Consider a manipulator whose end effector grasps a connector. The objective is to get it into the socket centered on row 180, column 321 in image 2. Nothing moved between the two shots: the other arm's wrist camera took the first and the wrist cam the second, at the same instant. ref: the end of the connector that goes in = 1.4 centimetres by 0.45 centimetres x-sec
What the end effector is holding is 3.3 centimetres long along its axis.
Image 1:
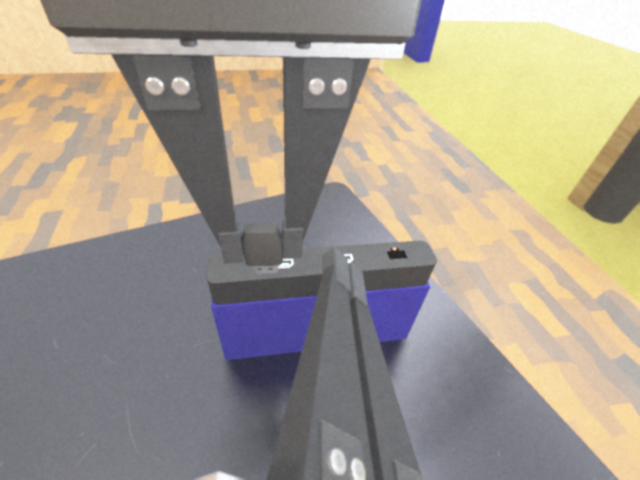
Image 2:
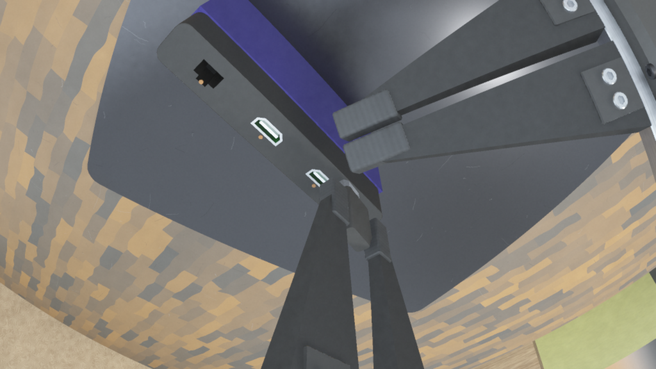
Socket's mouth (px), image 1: (279, 263)
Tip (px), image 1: (265, 270)
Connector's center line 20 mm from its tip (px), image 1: (262, 246)
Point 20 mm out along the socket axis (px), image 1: (279, 240)
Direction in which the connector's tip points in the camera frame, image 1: [-0.02, 0.72, 0.70]
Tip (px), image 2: (349, 188)
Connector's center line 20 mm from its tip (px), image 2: (352, 218)
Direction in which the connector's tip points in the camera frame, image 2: [-0.02, -0.65, 0.76]
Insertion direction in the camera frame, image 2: [0.00, -0.63, 0.78]
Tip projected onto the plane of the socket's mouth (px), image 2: (349, 180)
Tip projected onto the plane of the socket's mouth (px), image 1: (266, 278)

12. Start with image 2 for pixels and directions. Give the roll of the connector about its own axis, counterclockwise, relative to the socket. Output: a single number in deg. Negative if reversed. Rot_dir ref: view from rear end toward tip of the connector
-7

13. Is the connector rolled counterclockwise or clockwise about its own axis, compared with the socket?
Clockwise

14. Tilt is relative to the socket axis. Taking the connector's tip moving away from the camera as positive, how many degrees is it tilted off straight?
-2°

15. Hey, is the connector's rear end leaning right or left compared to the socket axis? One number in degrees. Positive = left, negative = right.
-1

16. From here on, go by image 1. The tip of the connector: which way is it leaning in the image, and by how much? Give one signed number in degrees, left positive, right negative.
-2°

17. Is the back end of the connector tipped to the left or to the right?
left
